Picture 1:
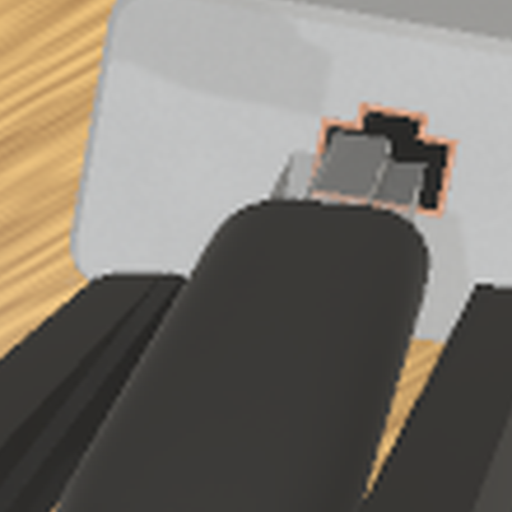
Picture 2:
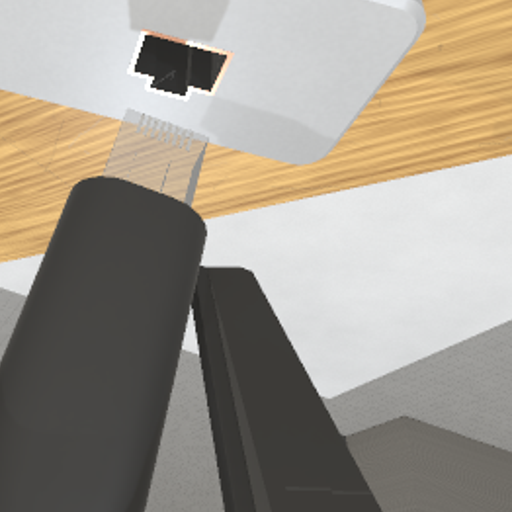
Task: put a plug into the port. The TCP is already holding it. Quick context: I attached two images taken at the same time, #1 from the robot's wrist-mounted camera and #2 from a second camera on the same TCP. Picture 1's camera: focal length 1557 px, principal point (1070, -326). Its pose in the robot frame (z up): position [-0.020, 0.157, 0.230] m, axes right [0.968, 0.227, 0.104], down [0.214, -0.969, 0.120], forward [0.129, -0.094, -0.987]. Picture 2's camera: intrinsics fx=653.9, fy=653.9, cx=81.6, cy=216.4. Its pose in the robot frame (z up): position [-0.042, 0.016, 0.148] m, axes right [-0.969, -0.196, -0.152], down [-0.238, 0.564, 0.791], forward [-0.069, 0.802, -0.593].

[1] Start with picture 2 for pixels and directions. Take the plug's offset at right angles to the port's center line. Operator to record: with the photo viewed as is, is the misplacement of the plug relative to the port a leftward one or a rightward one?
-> Leftward
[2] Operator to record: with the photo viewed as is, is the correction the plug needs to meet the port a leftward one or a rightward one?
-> Rightward
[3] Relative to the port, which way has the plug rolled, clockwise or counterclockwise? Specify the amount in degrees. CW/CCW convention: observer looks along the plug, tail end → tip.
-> Counterclockwise, 0.3°
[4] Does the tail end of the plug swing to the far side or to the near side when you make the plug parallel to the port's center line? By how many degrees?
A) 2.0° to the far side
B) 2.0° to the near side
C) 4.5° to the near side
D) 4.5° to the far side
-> A
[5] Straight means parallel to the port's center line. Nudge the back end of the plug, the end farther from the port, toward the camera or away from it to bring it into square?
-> Away from it
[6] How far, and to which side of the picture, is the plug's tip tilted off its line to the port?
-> 7.8° to the right
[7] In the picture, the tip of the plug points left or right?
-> right
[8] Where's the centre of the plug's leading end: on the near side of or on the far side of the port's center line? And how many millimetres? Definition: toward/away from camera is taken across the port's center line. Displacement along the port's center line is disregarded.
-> Far side, 3.2 mm
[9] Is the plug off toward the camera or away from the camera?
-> away from the camera
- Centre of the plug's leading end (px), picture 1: (354, 189)
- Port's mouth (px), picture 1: (383, 167)
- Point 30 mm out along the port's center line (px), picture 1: (263, 323)
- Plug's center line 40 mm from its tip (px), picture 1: (238, 458)
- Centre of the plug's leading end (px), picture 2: (161, 137)
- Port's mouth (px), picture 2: (179, 63)
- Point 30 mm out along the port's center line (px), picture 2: (163, 228)
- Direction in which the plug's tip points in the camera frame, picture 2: [0.29, -0.75, 0.60]
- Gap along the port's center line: 12.0 mm
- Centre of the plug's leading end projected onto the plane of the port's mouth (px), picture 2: (167, 79)
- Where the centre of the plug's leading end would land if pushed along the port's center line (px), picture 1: (395, 136)
